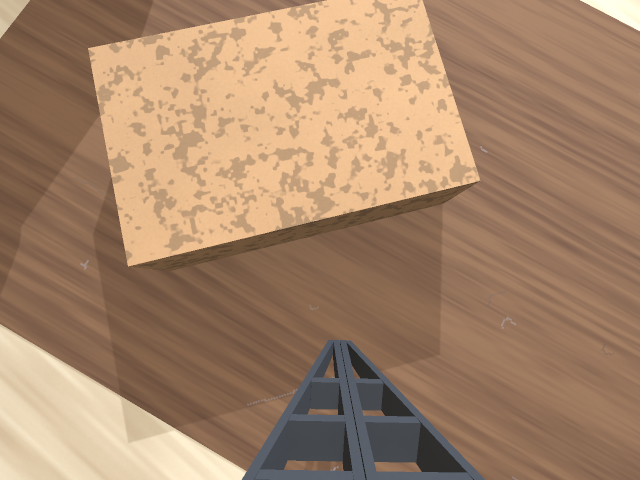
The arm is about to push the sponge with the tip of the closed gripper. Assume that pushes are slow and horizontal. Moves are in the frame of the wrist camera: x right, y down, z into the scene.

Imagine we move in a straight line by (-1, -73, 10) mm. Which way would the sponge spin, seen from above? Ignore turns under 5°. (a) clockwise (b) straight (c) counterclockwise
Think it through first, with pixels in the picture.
The push goes from (339, 346) to (335, 119).
In the picture, it goes mostly up.
The center of mass is at (285, 135).
The push's line passes right of the center of mass.
Pushing up, right of the center of mass, turns it counterclockwise.
Answer: c
